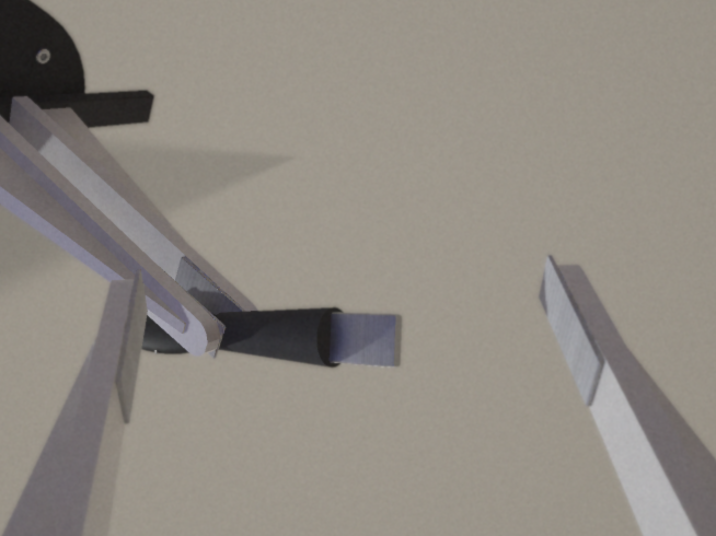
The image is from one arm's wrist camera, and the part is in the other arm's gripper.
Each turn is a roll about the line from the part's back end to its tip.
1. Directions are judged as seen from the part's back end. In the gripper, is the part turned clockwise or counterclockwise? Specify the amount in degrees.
17 deg counterclockwise

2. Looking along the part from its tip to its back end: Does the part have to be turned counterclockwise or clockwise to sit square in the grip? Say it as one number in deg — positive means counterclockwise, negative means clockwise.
17
